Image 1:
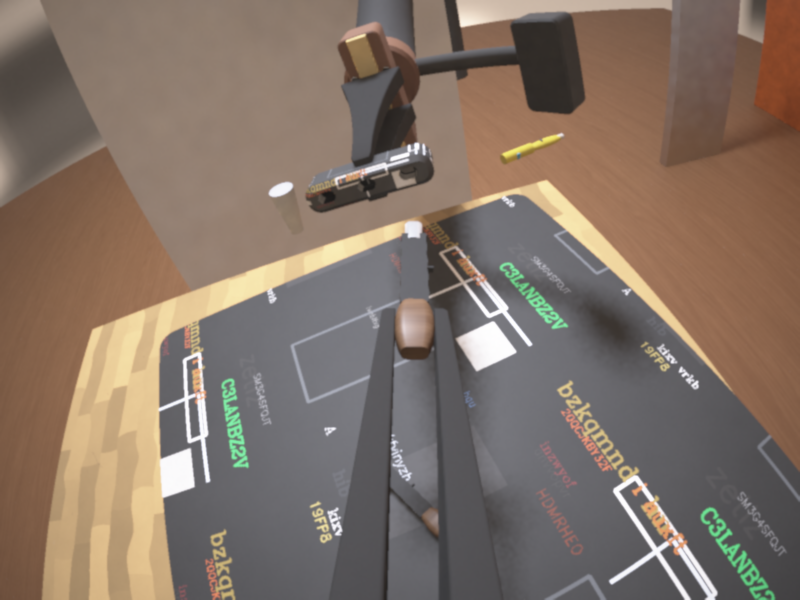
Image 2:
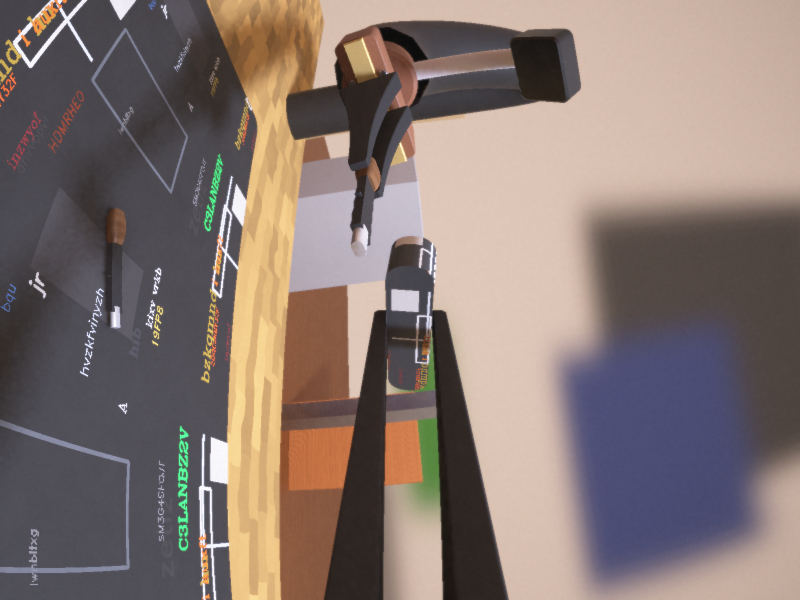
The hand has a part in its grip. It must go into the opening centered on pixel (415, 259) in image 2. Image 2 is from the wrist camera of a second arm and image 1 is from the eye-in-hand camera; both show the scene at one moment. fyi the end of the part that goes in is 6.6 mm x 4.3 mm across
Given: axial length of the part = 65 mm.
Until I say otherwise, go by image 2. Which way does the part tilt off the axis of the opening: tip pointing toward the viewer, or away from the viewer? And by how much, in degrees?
toward, 2°

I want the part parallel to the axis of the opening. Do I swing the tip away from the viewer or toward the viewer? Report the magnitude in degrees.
away, 2°

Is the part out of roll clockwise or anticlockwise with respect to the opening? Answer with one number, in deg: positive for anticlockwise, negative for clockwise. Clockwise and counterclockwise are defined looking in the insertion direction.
-18

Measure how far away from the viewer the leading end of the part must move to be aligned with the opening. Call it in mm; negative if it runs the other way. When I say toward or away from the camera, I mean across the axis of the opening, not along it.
-6.8

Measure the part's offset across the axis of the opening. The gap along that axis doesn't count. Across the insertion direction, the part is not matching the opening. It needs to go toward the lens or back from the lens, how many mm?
Toward the lens, 6.8 mm.

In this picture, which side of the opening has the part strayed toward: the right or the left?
It has strayed toward the left.

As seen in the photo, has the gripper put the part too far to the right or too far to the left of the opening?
It has put it too far to the left.

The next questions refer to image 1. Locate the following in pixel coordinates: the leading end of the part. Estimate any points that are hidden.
(413, 225)

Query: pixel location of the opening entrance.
(408, 173)

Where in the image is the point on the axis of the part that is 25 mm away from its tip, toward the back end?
(414, 265)

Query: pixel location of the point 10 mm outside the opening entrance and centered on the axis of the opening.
(407, 183)

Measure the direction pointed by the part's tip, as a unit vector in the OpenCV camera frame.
[0.02, -0.68, 0.73]

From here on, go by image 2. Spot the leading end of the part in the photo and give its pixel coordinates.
(358, 249)

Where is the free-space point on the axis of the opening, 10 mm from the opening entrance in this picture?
(417, 240)

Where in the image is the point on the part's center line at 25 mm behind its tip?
(363, 210)

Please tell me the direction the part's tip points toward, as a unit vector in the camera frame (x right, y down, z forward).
[0.00, 0.66, -0.75]

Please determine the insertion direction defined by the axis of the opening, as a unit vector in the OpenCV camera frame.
[-0.10, 0.68, -0.73]

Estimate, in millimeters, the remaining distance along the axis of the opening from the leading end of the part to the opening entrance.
8.1 mm

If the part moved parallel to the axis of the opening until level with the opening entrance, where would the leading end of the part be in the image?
(354, 264)

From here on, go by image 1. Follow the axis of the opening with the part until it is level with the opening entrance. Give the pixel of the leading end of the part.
(413, 216)

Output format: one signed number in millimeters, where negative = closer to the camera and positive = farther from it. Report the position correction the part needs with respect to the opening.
-18.9
